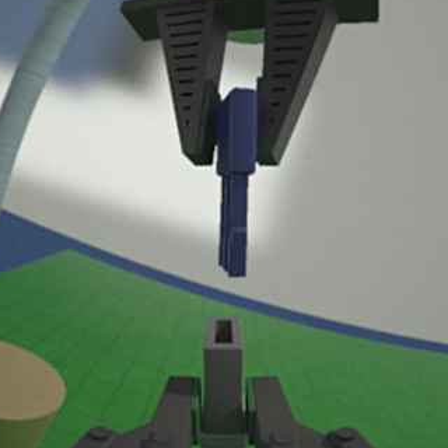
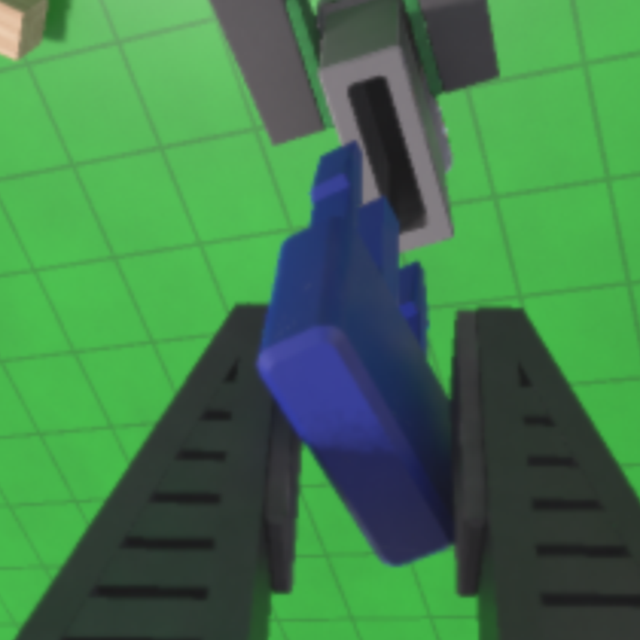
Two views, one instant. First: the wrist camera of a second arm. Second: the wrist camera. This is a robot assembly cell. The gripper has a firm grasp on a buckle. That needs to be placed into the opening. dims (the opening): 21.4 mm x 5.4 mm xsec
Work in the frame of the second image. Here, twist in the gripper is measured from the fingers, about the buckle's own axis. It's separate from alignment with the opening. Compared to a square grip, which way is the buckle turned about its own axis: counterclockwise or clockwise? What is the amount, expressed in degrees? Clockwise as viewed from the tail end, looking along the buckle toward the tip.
Counterclockwise, 27°
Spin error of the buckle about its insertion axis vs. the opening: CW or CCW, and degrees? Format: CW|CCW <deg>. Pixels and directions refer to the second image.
CCW 10
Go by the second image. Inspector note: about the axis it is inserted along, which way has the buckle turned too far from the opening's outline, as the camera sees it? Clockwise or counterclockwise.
counterclockwise
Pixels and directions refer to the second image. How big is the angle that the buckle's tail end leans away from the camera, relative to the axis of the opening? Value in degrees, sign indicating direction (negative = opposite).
1
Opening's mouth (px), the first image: (223, 331)
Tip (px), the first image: (231, 270)
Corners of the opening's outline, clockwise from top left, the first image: (215, 320), (231, 320), (233, 344), (213, 343)
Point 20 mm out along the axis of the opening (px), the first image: (223, 267)
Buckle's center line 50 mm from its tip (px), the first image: (236, 102)
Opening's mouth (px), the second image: (389, 158)
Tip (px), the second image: (373, 216)
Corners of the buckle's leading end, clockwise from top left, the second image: (318, 157), (355, 138), (425, 273), (390, 289)
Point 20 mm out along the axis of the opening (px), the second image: (391, 215)
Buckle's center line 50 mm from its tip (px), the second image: (363, 449)
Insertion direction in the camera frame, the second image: [-0.01, -0.55, 0.83]
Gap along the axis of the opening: 19 mm
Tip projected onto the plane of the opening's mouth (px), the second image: (372, 161)
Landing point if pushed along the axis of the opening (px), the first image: (230, 331)
